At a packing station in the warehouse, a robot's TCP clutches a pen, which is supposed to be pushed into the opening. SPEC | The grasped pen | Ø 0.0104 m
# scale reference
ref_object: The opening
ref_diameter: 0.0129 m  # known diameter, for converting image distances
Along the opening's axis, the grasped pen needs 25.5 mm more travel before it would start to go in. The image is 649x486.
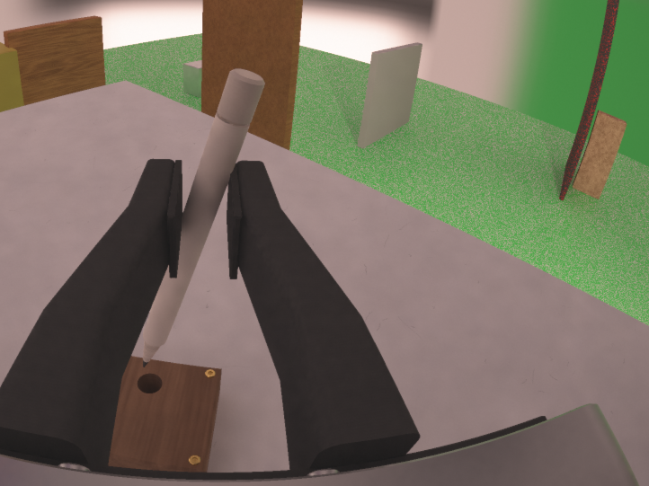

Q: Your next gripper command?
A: Swing the pen's upper end 15° left and 4° away from the camera, pivoting on its lower end. Move the pen 1.7 mm right and 6.5 mm away from the camera. Then guide it straight in.
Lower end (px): [143, 366]
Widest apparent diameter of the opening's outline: 25 px
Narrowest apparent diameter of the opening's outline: 20 px
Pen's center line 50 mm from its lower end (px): [169, 297]
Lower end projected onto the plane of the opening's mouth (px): [148, 393]
